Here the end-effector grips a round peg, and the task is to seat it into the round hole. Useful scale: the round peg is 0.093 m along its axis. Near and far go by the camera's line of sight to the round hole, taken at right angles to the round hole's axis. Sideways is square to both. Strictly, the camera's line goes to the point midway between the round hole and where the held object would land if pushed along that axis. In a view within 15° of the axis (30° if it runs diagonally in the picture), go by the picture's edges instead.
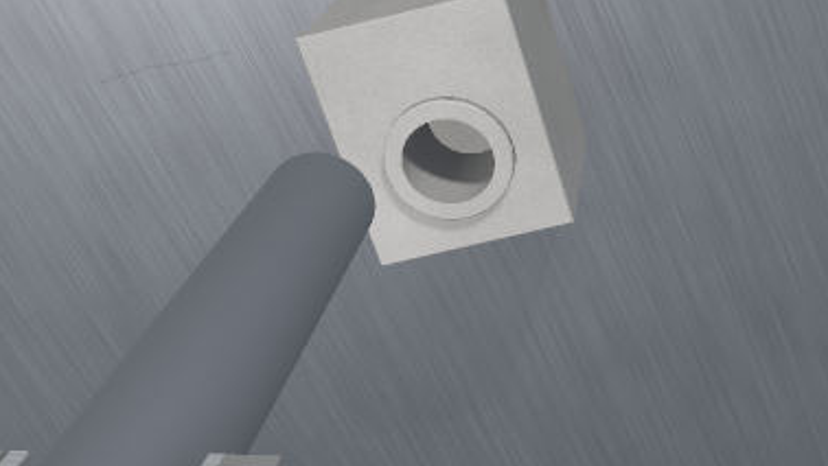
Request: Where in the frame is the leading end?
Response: (320, 202)
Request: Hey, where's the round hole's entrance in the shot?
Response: (448, 161)
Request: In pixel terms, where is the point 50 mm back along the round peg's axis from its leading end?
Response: (200, 383)
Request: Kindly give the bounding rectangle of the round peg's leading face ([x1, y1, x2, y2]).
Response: [265, 152, 375, 249]
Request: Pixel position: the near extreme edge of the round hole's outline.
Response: (469, 124)
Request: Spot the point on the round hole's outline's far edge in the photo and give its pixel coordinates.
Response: (427, 198)
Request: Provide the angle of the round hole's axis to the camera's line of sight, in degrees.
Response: 26°
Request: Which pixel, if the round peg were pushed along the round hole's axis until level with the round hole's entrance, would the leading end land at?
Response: (369, 129)
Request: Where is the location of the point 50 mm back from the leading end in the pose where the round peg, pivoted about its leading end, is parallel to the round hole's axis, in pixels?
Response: (200, 383)
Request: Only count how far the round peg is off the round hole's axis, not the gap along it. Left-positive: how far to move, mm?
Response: -16.3 mm
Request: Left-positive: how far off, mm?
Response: 16.3 mm
